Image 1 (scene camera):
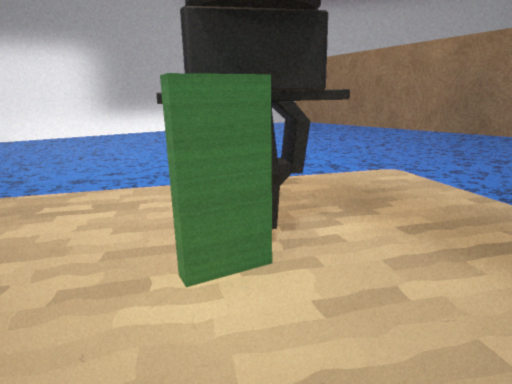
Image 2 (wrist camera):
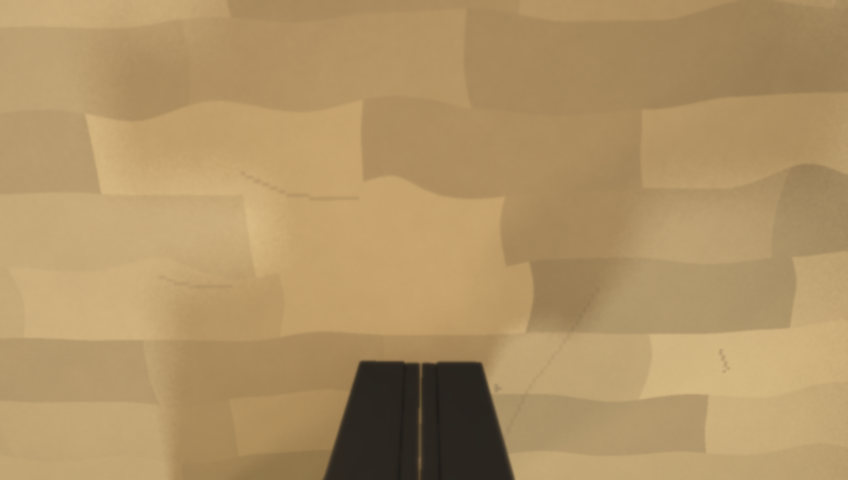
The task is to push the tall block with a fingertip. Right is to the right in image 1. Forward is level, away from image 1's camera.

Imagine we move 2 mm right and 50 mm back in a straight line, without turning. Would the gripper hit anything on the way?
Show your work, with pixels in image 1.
Path of the gripper's tip: (257, 224) to (261, 259)
Height above the table: 12 mm to 12 mm
After 6 mm, the body of the gripper hits the tall block at (257, 88).
Answer: Yes.
